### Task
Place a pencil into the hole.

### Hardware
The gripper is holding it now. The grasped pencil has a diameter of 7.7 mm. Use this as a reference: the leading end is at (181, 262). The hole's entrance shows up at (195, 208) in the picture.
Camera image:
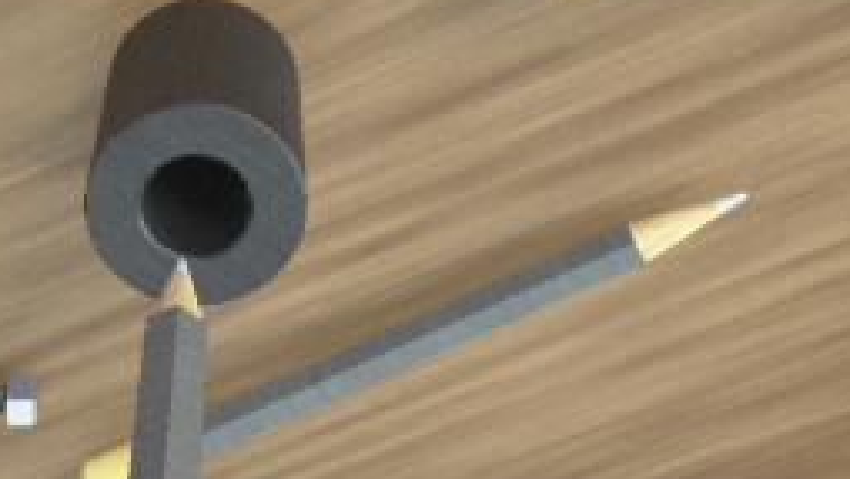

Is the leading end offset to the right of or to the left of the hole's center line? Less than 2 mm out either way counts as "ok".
ok

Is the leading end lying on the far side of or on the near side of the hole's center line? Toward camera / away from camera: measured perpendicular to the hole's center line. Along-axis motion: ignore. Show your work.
Leading end at (181, 262), hole at (195, 208)
Gap along the axis ≈ 23.8 mm
Pushed straight in, it lands at (188, 181)
Its miss has a component of 26.5 px to the near side
Scale that way ≈ 7.06 px/mm
Offset = 26.5 / 7.06 = 3.8 mm
Answer: near side

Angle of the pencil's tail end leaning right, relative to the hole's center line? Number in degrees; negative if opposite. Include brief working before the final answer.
Leading end at (181, 262)
30 mm back along its center line: (170, 392)
If it were straight, that would be at (170, 391)
The difference has a component of 0.1 px left
At about 9.78 px/mm, that's 0.1 / 9.78 = 0.0 mm
Its tail end leans asin(0.0 / 30) = 0° that way
Answer: 0

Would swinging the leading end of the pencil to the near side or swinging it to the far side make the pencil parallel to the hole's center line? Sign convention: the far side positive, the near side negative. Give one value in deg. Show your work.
Leading end at (181, 262)
30 mm back along its center line: (170, 392)
If it were straight, that would be at (170, 391)
The difference has a component of 0.8 px to the far side
At about 8.5 px/mm, that's 0.8 / 8.5 = 0.1 mm
Its tail end leans asin(0.1 / 30) = 0° that way
Answer: 0
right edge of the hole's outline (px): (250, 212)
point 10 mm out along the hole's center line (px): (193, 241)
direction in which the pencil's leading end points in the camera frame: [0.02, -0.42, 0.91]
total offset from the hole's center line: 3.9 mm
